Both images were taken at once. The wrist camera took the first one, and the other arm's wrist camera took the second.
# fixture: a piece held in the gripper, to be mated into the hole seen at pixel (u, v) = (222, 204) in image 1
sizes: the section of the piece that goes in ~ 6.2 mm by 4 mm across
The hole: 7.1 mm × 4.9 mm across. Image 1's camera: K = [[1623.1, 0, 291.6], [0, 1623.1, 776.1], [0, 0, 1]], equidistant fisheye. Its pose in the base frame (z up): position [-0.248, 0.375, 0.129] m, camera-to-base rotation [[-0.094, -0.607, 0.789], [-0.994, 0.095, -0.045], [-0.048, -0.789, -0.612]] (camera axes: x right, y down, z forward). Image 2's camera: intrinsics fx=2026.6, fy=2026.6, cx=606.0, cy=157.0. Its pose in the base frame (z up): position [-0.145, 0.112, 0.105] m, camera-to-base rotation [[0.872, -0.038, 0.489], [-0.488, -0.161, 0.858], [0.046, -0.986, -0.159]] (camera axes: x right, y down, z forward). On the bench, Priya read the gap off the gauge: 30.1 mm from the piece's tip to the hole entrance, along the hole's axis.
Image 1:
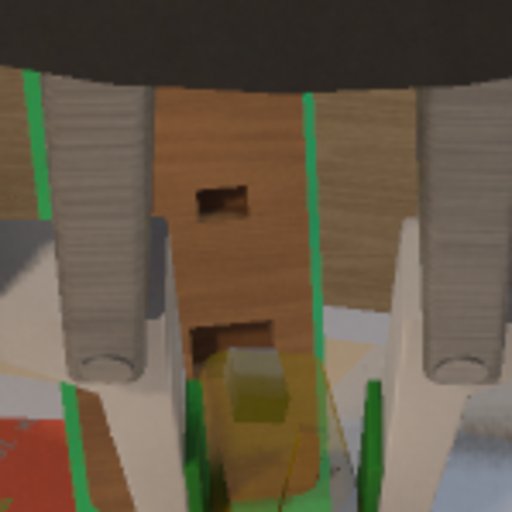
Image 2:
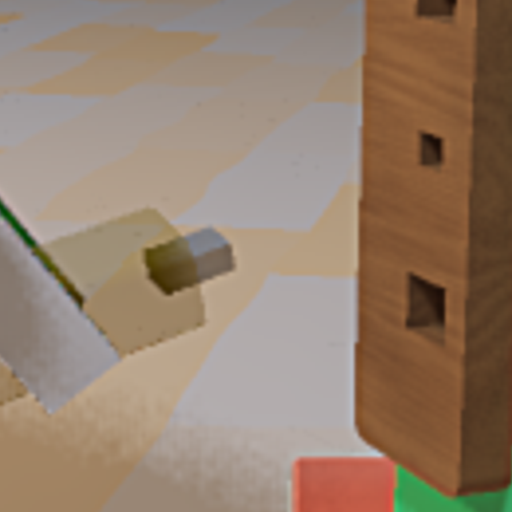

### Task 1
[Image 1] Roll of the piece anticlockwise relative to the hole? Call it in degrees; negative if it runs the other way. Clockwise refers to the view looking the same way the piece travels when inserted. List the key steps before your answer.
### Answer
Across its tip, its midline runs from [226, 359] to [274, 361]
Matched to the hole, that would run from [225, 363] to [274, 357]
So it's rolled about 11° clockwise
So: -11
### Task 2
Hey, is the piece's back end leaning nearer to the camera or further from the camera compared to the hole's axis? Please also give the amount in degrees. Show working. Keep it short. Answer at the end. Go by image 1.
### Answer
If it were straight, the piece would be seen about 23° from end-on
It's seen about 40° from end-on
Its back end leans 40 - 23 = 17° further from the camera, so its tip points nearer to the camera
So: 17° further
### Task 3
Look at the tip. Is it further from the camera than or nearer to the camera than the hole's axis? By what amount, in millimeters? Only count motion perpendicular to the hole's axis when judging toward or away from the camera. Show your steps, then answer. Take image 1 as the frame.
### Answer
Image 1: tip at [250, 360], hole at [222, 204]
Image 2: tip at [223, 247], hole at [430, 152]
Let g be the gap along the axis, d the offset away from image 1's camera, and s the offset to the right in image 1
s ≈ -2.3 mm
In image 1 it looks 20.0 mm out along the axis: 0.31 g + 0.95 d + 0.02 s = 20.0
In image 2 it looks 27.9 mm out along the axis: 0.9 g - 0.01 d - 0.44 s = 27.9
Solving: g = 30.0 mm, d = 11.3 mm
So: 11.3 mm further
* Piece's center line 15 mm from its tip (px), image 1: [268, 437]
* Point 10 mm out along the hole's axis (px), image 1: [229, 225]
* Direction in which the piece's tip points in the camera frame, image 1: [-0.16, -0.79, 0.58]
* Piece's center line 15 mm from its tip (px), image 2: [118, 286]
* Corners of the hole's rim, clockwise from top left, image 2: [420, 130], [443, 138], [441, 173], [419, 165]
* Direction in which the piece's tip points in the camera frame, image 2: [0.82, -0.32, 0.48]
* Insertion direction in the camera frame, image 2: [0.85, -0.04, 0.52]
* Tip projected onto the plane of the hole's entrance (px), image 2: [428, 233]
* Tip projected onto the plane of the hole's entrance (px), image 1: [227, 280]
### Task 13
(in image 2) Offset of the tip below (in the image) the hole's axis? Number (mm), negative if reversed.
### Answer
11.3
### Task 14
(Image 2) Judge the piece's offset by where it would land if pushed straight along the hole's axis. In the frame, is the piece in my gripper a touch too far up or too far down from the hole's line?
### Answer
down
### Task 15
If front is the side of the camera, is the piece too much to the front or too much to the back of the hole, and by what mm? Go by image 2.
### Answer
Too much to the back, 2.3 mm.
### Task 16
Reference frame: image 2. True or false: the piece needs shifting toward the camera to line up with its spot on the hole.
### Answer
True
